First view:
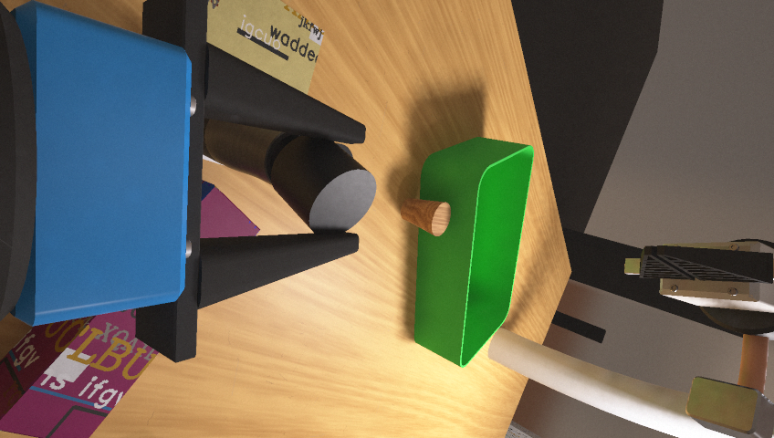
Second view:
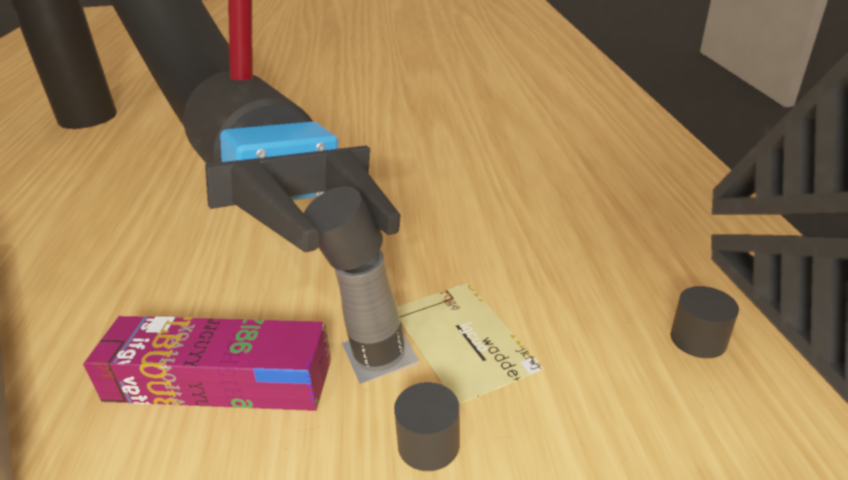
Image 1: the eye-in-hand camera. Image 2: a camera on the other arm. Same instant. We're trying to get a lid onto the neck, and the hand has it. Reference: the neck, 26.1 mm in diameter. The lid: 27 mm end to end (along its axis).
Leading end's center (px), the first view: (304, 166)
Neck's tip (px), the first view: (292, 160)
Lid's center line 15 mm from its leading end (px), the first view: (325, 186)
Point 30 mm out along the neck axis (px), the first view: (341, 181)
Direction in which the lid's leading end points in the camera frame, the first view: [-0.64, -0.58, 0.50]
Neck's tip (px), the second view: (358, 259)
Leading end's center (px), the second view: (355, 247)
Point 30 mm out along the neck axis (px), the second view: (347, 210)
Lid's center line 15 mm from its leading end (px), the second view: (342, 226)
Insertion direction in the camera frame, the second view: [0.11, 0.80, 0.58]
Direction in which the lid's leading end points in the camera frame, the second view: [0.34, 0.67, 0.66]
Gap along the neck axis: 8.2 mm
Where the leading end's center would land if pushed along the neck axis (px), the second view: (358, 260)
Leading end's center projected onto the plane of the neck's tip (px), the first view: (292, 161)

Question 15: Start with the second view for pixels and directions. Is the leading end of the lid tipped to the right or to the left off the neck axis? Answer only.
Right

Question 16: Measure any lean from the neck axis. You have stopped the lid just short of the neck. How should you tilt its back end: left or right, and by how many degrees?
Right, 15°
